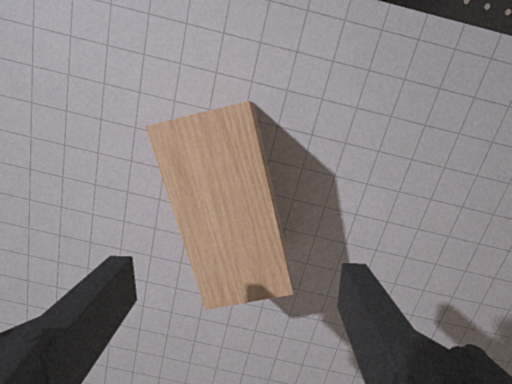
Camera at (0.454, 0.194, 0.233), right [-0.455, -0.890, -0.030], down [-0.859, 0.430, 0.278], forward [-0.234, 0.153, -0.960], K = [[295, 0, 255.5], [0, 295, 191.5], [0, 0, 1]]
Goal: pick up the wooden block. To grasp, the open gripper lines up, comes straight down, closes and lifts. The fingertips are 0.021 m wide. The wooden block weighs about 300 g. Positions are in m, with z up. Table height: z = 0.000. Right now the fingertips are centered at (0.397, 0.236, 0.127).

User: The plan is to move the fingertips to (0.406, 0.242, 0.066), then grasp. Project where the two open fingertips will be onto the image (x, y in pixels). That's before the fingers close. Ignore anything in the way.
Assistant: (160, 215) and (298, 219)

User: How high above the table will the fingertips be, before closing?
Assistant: 0.066 m

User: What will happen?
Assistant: It's held firmly, and lifts cleanly.

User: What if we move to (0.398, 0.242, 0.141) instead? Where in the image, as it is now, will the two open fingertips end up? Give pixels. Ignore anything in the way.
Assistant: (103, 305) and (331, 313)

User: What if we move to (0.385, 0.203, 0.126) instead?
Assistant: (218, 271) and (426, 278)

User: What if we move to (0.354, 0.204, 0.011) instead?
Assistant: (256, 225) and (361, 228)

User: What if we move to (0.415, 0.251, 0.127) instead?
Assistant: (79, 260) and (285, 266)
